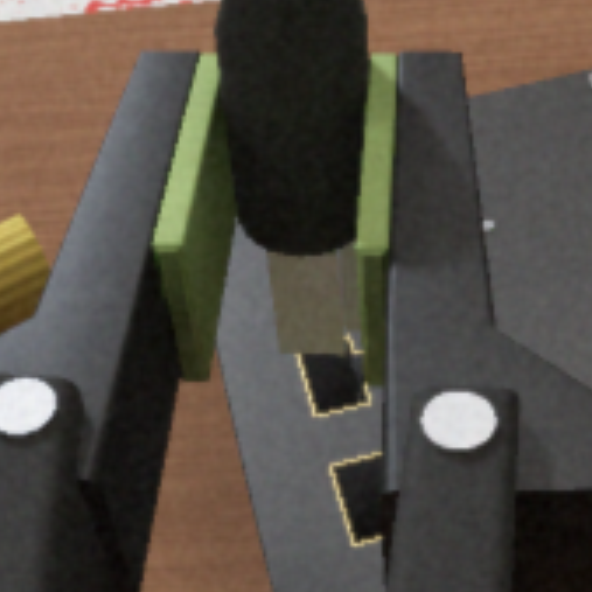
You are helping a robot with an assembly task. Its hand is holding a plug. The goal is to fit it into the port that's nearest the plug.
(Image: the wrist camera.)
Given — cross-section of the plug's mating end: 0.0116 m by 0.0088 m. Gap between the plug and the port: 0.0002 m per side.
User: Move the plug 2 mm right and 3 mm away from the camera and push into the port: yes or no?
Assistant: No. That move goes the wrong way. Tilt the plug's top 3° left, pivoting on its lower end. Twist it 16° counterclockwise, as seen from its top. Shift the plug 2 mm right and 3 mm toward the camera. Then slide it straight in.
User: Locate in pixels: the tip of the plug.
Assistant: [316, 313]
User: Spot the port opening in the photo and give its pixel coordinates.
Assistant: [371, 497]
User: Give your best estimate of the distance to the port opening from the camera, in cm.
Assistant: 15.3 cm
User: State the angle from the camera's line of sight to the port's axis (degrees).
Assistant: 36°
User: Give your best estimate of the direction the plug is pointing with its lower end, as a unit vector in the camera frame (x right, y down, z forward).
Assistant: [-0.01, 0.80, 0.60]
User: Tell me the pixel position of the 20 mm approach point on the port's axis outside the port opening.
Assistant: [352, 393]
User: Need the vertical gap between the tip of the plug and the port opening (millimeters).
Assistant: 31 mm
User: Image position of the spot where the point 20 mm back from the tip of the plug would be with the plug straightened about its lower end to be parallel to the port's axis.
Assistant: [289, 167]
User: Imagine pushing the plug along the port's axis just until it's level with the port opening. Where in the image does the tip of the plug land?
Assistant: [349, 483]
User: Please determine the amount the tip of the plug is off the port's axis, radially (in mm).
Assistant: 3 mm
